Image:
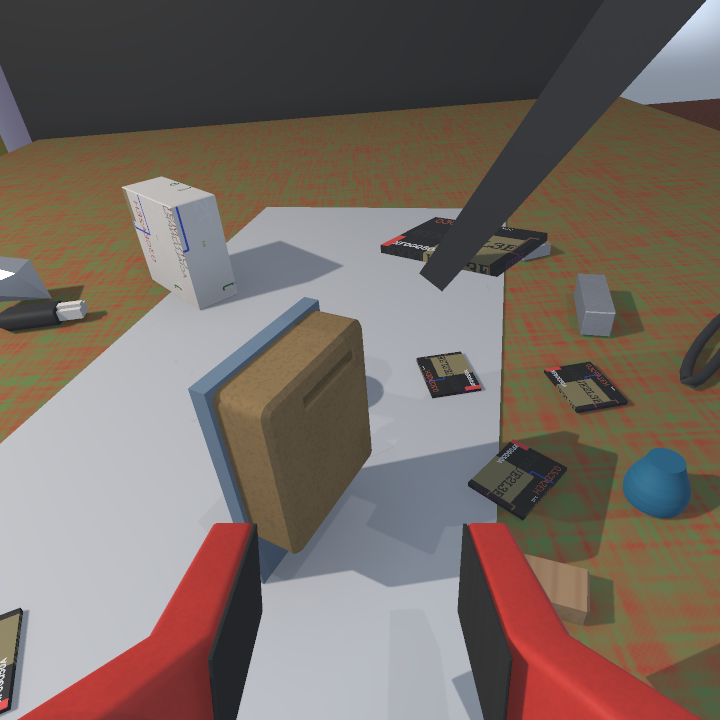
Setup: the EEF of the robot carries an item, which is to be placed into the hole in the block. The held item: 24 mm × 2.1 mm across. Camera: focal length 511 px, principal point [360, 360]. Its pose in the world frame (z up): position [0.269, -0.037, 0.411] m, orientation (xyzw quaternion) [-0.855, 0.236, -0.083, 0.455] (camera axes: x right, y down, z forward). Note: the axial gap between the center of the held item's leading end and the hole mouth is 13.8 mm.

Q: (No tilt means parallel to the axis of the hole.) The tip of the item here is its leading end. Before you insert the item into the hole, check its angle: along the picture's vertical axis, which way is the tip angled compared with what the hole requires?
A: Up
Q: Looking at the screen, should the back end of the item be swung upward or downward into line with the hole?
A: upward
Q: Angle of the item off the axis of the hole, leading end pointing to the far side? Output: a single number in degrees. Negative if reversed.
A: 11
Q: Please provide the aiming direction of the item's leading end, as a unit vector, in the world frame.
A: [-0.35, 0.94, -0.05]
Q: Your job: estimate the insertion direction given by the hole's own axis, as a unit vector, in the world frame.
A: [-0.53, 0.85, 0.00]
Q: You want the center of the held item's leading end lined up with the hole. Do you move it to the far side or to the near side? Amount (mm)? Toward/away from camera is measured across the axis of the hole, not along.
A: Near side, 0.8 mm
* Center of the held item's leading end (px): [409, 233]
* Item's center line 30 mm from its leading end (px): [516, 252]
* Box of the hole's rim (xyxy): [304, 348, 354, 410]
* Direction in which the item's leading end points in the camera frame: [-0.75, -0.29, 0.60]
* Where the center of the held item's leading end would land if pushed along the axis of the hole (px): [363, 227]
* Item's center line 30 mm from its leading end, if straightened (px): [525, 249]
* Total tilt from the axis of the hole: 12 degrees
